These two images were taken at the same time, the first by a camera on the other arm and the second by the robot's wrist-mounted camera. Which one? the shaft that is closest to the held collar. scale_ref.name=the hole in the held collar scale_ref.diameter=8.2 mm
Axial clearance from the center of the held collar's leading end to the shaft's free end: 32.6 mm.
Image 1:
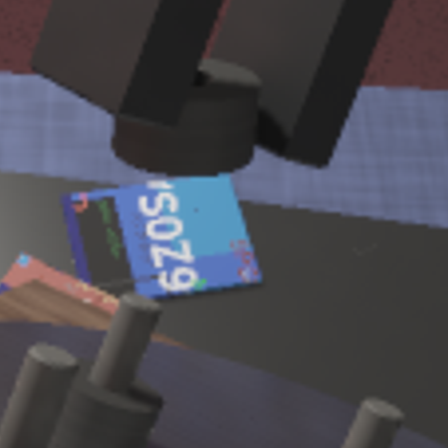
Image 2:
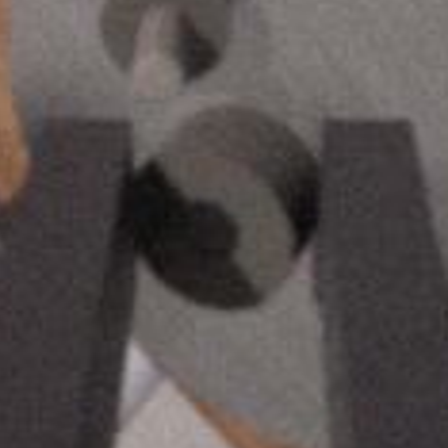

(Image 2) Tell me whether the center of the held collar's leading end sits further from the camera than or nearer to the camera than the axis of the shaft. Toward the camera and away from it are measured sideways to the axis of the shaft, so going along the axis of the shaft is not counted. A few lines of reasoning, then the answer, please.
Image 2: leading end at (244, 180), shaft at (157, 80)
Image 1: leading end at (183, 151), shaft at (55, 354)
Let g be the gap along the axis, d the offset away from image 2's camera, and s the offset to the right in image 2
s ≈ 12.6 mm
In image 2 it looks 10.5 mm out along the axis: 0.49 g + 0.87 d - 0.06 s = 10.5
In image 1 it looks 34.6 mm out along the axis: 0.95 g - 0.26 d + 0.19 s = 34.6
Solving: g = 32.4 mm, d = -5.3 mm
Answer: Nearer

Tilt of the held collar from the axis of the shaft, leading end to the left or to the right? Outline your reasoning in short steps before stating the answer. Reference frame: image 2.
Leading end at (244, 180)
10 mm back along its center line: (212, 224)
If it were straight, that would be at (244, 229)
The difference has a component of 32.0 px to the left
At about 8.73 px/mm, that's 32.0 / 8.73 = 3.7 mm
Its tail end leans asin(3.7 / 10) = 22° that way, so its leading end points to the right
Answer: Right

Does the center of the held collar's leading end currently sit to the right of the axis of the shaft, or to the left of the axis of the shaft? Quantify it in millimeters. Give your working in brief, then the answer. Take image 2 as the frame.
Leading end at (244, 180), shaft at (157, 80)
Gap along the axis ≈ 32.6 mm
Pushed straight on, it lands at (246, 54)
Its miss has a component of 86.6 px to the right
Scale that way ≈ 6.86 px/mm
Offset = 86.6 / 6.86 = 12.6 mm
Answer: Right, 12.6 mm
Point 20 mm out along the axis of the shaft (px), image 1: (102, 228)
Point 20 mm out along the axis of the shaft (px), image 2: (146, 154)
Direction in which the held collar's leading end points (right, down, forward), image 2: [0.37, -0.32, 0.88]
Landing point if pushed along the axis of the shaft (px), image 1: (107, 347)
